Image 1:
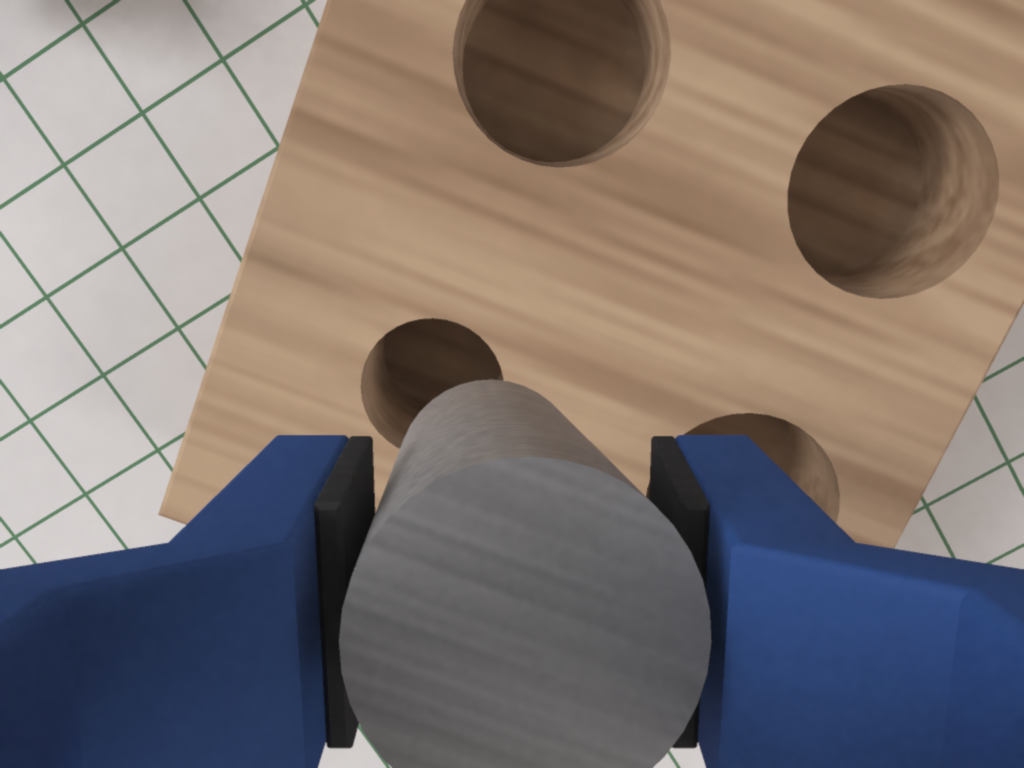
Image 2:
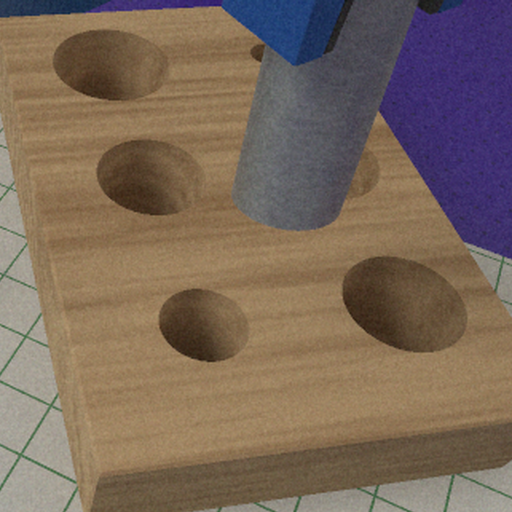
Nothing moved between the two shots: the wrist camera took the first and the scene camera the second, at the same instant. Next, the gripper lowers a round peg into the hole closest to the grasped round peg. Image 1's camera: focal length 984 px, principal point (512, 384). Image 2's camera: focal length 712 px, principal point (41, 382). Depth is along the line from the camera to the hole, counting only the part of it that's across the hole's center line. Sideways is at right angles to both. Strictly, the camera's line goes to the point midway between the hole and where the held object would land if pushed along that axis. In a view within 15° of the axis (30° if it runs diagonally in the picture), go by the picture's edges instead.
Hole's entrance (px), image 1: (432, 388)
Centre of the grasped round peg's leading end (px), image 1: (490, 471)
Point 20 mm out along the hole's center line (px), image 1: (423, 417)
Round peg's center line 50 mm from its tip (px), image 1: (508, 554)
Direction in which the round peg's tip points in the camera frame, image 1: [-0.06, -0.08, 1.00]
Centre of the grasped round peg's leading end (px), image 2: (285, 199)
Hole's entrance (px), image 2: (203, 324)
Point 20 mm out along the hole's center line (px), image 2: (220, 281)
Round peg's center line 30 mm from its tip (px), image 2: (319, 84)
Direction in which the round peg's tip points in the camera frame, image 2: [-0.01, 0.67, 0.74]
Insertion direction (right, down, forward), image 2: [-0.04, 0.54, 0.84]
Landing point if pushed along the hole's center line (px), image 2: (236, 310)
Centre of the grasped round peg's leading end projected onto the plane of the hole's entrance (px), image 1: (495, 392)
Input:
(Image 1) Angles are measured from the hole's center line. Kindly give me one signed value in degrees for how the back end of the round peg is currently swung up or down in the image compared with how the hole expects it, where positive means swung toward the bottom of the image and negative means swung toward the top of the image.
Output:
-10°
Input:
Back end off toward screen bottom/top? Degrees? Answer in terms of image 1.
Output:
Toward screen top, 10°
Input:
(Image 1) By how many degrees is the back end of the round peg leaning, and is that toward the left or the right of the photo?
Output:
3°, toward the right.
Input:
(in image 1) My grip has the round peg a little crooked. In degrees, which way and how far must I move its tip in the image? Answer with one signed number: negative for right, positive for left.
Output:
-3°
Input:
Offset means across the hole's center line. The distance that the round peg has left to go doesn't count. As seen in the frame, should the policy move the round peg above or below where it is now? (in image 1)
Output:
Above
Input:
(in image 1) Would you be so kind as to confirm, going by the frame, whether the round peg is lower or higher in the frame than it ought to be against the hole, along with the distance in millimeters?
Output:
Lower, 0.8 mm
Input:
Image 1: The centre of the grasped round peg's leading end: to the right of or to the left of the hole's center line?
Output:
Right
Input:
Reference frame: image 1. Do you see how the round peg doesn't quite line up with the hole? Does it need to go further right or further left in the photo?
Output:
It needs to go further left.
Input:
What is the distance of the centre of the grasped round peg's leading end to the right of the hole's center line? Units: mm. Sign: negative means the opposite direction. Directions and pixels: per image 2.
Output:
+7.6
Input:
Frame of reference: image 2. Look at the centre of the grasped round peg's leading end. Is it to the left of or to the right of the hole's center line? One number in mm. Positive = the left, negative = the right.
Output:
-7.6
